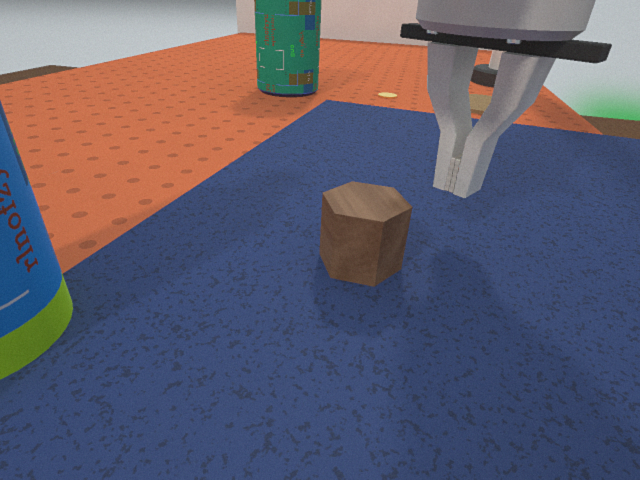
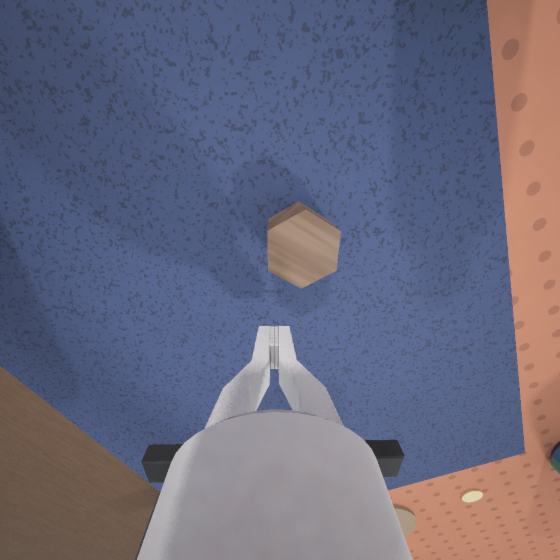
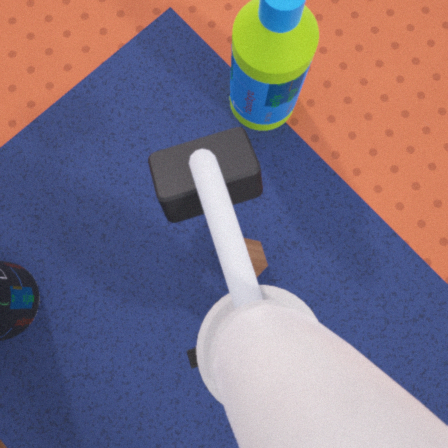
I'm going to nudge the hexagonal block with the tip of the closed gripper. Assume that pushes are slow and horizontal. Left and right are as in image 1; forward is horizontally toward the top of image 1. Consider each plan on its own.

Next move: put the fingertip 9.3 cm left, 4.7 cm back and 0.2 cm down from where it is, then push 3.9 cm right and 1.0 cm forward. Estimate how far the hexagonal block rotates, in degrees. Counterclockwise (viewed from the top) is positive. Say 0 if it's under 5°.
31

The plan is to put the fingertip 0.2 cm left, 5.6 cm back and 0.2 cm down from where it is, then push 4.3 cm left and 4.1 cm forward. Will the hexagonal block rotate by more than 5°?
Yes

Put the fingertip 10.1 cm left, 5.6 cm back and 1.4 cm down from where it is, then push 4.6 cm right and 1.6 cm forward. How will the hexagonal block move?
It slides, and turns counterclockwise by about 25° (seen from above).

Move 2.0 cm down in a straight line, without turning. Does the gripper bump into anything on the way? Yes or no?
No

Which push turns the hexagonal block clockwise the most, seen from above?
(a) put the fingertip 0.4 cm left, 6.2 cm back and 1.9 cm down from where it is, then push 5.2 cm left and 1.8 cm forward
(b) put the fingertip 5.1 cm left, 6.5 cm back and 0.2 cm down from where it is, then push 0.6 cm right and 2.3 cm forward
(a)

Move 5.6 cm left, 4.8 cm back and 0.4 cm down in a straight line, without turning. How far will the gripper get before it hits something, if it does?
About 3.0 cm

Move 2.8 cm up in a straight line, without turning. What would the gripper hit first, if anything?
Nothing
